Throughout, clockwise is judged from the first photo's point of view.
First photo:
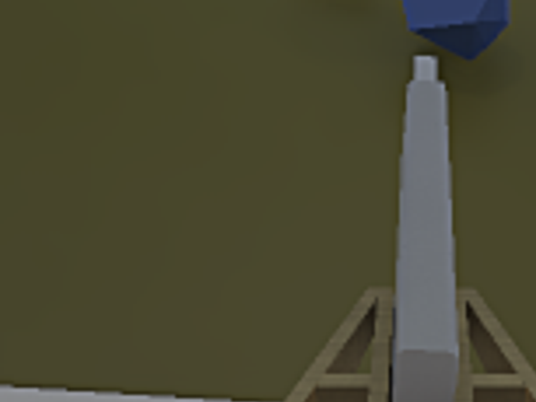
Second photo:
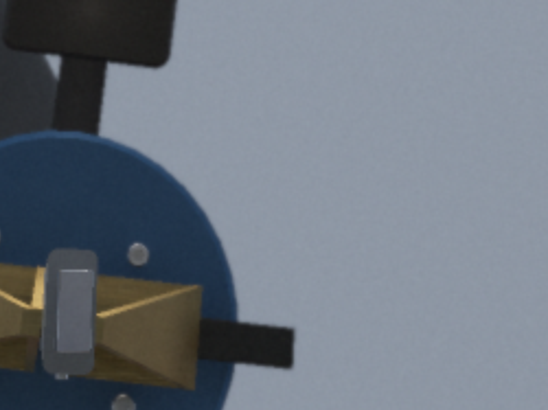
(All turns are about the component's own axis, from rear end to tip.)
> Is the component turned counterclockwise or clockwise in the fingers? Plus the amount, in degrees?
5 degrees clockwise
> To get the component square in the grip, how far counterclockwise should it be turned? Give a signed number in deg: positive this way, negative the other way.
+5
